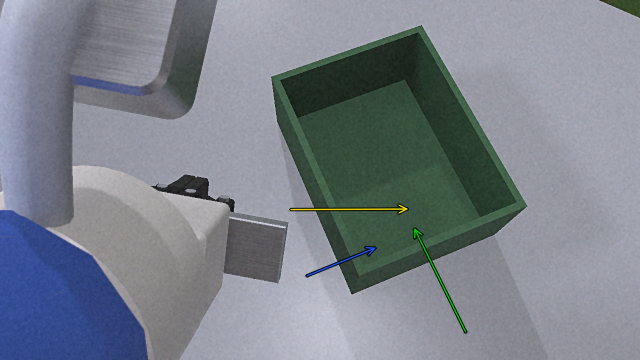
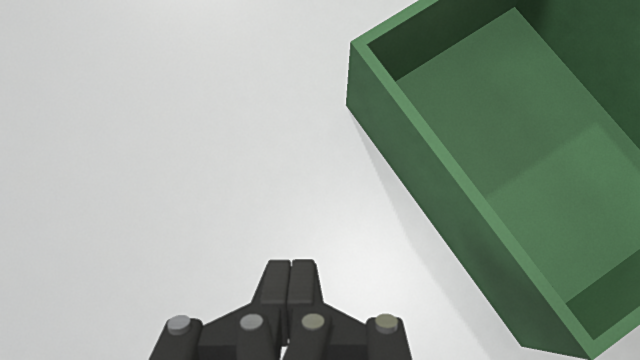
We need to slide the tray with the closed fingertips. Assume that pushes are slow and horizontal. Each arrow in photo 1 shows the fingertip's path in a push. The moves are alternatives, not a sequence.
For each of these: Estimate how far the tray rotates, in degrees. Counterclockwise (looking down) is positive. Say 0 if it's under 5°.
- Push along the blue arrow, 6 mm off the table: 19
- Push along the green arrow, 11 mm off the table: 0
